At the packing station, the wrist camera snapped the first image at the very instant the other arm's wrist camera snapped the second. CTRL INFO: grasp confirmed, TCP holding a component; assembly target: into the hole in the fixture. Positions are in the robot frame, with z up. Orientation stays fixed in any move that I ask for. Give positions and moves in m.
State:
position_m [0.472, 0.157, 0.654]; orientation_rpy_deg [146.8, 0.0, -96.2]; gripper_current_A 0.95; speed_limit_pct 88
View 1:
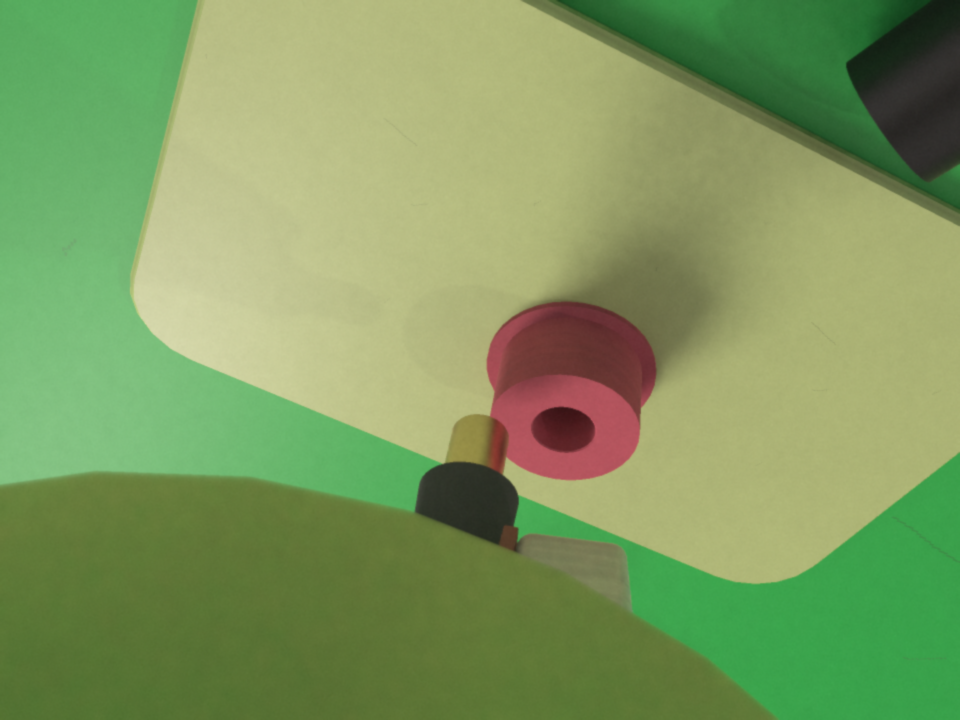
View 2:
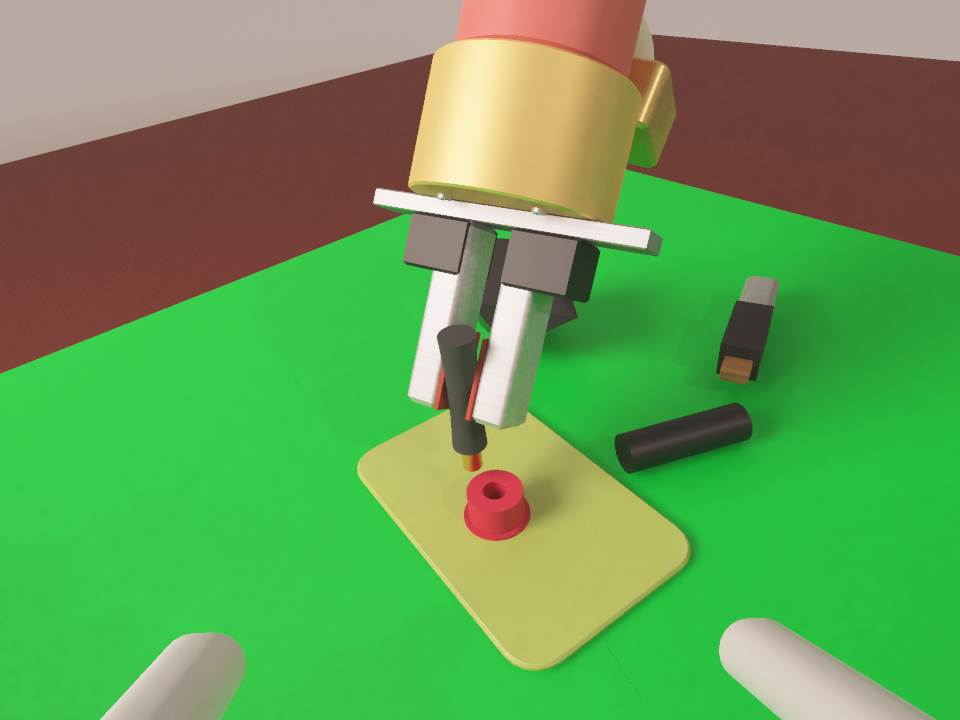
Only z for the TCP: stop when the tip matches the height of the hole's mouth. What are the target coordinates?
[0.472, 0.157, 0.649]
